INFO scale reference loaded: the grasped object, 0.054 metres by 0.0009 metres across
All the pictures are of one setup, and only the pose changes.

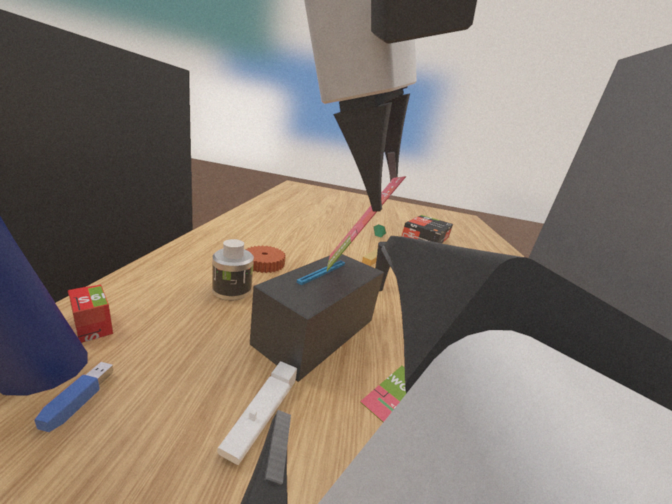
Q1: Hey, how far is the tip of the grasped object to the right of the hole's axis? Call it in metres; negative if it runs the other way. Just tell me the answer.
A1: 0.0035
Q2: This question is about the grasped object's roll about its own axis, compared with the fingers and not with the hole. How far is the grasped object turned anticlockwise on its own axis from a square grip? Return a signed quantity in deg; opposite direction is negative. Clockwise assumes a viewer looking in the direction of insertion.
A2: 2.7
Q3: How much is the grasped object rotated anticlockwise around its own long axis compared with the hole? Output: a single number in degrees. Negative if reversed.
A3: 29.5
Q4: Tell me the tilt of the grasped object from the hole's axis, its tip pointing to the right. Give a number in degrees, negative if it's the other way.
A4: -29.1
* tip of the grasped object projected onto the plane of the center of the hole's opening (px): (327, 271)
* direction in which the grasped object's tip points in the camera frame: [-0.62, 0.76, 0.19]

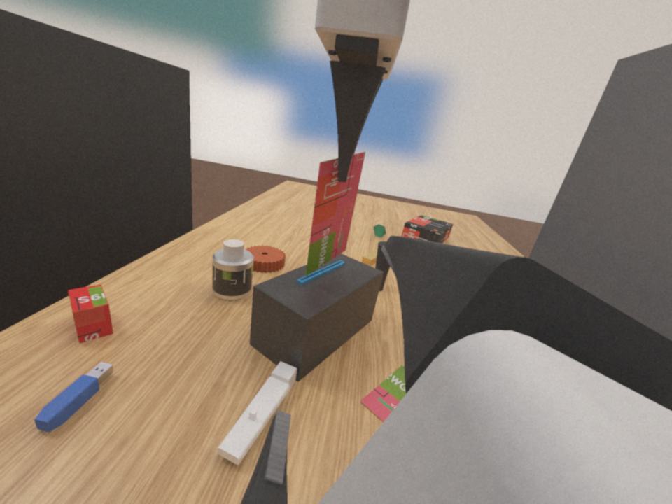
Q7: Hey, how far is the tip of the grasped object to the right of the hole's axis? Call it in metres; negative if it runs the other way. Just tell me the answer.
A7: 0.0022
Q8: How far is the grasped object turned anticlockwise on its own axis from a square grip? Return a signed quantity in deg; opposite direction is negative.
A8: -27.5
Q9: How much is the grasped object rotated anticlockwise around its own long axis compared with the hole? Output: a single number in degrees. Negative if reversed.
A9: 2.2
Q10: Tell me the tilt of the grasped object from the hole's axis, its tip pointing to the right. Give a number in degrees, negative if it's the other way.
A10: 0.1
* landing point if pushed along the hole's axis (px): (325, 271)
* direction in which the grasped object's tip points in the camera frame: [-0.14, 0.84, 0.52]
